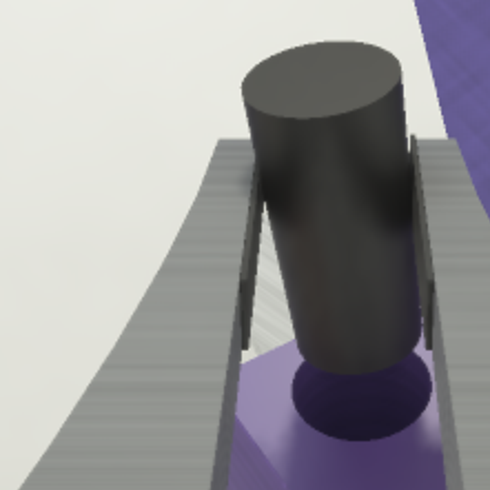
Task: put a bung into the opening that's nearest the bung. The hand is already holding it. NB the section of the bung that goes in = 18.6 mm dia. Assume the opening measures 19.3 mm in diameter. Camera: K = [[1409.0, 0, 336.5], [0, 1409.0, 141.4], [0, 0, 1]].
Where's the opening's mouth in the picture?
x=361, y=386
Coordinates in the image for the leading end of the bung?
x=359, y=333
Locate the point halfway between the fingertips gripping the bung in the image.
x=337, y=163
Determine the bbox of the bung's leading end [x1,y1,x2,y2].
[297, 295, 421, 374]
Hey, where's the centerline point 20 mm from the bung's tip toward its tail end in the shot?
x=340, y=210
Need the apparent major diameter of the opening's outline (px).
140 px
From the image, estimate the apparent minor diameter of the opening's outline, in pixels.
105 px
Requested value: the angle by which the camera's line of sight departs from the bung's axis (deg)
52 deg
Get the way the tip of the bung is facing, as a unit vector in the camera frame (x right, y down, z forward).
[0.13, 0.86, 0.50]
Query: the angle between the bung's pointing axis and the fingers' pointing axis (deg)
84 deg
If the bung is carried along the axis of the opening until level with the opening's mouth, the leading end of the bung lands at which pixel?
x=361, y=370
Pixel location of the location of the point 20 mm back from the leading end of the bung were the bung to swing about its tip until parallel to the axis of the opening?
x=350, y=222
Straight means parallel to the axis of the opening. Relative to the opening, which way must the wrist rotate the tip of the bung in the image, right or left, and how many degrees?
Left, 3 degrees
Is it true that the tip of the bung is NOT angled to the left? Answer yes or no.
yes
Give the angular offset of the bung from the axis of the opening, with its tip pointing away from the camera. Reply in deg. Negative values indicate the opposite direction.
-8
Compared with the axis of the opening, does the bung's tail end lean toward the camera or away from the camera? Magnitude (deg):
Away, 8 deg
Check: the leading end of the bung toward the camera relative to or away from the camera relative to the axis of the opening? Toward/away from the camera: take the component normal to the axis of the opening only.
Away
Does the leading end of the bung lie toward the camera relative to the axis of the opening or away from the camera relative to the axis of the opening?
Away
